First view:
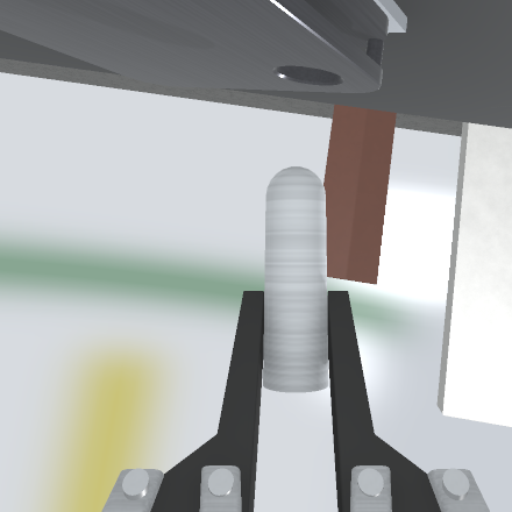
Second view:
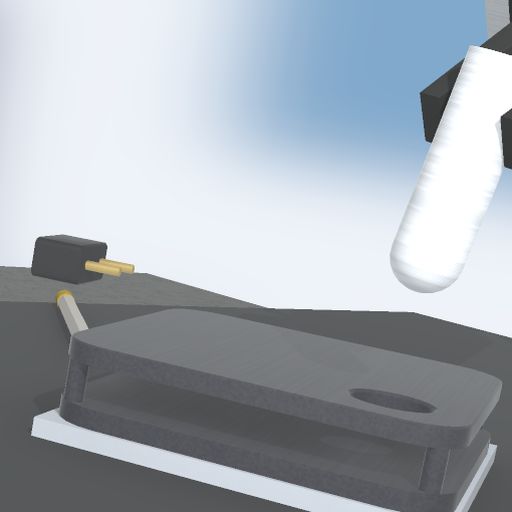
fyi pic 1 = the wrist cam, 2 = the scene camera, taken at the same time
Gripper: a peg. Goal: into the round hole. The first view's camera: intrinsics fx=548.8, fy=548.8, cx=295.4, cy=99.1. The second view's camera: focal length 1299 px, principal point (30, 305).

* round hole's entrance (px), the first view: (308, 76)
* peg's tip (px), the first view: (295, 167)
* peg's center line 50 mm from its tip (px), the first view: (295, 363)
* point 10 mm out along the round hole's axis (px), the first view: (303, 110)
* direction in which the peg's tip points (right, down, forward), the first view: [0.00, -0.96, 0.27]
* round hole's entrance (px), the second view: (391, 400)
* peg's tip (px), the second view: (414, 290)
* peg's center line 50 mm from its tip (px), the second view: (498, 78)
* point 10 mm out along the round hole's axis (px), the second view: (400, 358)
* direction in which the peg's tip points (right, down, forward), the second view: [-0.31, 0.93, 0.21]
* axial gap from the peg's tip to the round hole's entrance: 26.1 mm
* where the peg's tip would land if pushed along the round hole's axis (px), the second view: (391, 400)
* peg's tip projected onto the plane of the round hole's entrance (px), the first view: (309, 76)

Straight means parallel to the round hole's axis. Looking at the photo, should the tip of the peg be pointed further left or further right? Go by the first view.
It should be pointed further right.

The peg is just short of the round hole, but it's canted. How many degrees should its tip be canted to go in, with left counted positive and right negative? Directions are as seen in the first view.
-8°

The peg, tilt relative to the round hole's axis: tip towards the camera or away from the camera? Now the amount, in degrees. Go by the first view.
away, 5°

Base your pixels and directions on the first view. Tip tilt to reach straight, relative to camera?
5° toward the camera.

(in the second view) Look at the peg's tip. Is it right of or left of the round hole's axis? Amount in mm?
left, 0.1 mm
